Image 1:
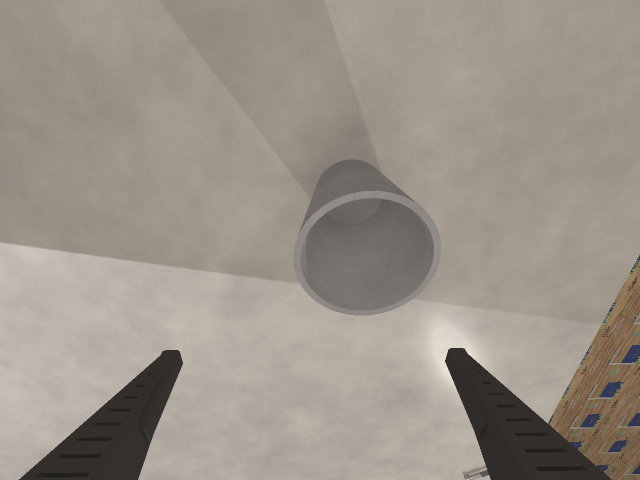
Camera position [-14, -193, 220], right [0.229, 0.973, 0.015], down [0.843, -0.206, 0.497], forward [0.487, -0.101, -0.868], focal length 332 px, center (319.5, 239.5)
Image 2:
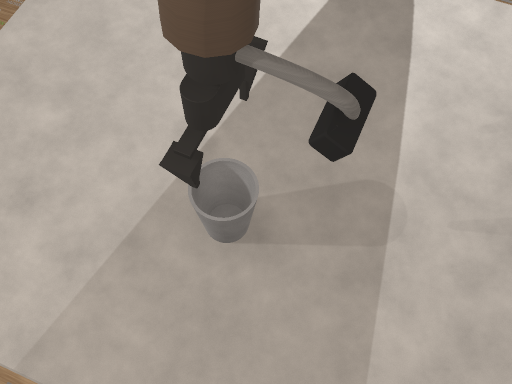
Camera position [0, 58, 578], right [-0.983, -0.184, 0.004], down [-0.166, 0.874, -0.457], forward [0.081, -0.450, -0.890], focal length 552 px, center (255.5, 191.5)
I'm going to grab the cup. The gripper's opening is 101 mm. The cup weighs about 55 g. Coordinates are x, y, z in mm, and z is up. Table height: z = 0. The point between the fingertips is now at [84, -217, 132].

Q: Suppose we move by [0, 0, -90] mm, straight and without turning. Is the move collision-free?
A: No
